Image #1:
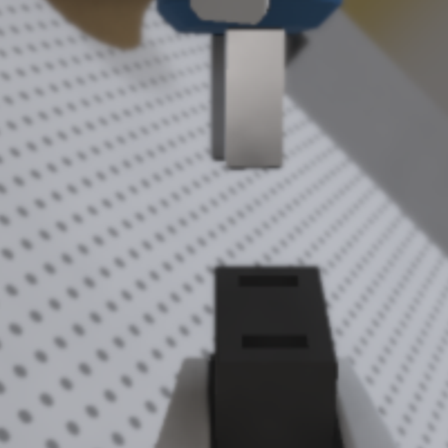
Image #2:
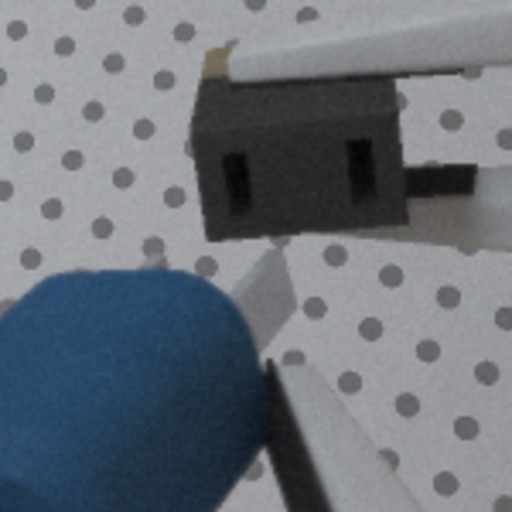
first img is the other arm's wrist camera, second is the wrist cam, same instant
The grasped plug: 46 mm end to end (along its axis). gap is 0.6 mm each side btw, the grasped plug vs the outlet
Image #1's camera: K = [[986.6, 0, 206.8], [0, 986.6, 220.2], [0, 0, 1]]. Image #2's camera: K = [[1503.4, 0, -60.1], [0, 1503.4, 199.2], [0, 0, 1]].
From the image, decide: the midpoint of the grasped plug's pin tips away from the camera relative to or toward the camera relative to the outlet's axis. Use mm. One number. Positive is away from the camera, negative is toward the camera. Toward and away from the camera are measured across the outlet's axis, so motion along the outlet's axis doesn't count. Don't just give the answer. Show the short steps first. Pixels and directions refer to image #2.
Image #2: tip at (225, 278), outlet at (298, 178)
Image #1: tip at (244, 164), outlet at (271, 309)
Let g be the gap along the axis, d the offset away from image #2's camera, and s the offset to the right in image #2
s ≈ -6.5 mm
In image #2 it looks 10.0 mm out along the axis: 0.39 g + 0.92 d + 0.05 s = 10.0
In image #1 it looks 16.8 mm out along the axis: 0.83 g + 0.07 d - 0.55 s = 16.8
Solving: g = 15.5 mm, d = 4.6 mm
Answer: 4.6
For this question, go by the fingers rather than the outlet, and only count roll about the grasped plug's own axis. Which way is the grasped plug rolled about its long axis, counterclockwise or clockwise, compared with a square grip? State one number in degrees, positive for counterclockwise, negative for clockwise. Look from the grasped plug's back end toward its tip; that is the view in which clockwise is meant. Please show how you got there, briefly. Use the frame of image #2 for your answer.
Across its tip, its midline runs from (217, 249) to (233, 306)
Square in the fingers, that would run from (227, 250) to (222, 305)
So it's rolled about 20° counterclockwise
Answer: 20
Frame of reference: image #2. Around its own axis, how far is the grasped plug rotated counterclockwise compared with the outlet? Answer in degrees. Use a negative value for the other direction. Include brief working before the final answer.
Across its tip, its midline runs from (217, 249) to (233, 306)
Matched to the outlet, that would run from (220, 249) to (229, 306)
So it's rolled about 7° counterclockwise
Answer: 7
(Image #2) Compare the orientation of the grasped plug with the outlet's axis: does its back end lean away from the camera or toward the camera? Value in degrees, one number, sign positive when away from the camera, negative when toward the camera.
4
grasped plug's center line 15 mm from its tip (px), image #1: (244, 34)
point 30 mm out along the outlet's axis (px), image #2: (293, 313)
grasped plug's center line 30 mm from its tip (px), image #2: (77, 440)
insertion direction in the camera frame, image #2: [0.23, -0.41, 0.89]
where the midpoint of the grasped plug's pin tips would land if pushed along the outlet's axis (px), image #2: (233, 213)
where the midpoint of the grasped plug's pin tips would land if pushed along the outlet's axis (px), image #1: (242, 277)
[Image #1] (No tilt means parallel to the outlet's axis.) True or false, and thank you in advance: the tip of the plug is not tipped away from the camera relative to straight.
True
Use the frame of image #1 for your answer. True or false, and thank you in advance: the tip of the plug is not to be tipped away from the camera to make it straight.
False
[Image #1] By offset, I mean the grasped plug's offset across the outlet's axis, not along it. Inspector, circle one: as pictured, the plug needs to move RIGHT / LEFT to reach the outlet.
Right
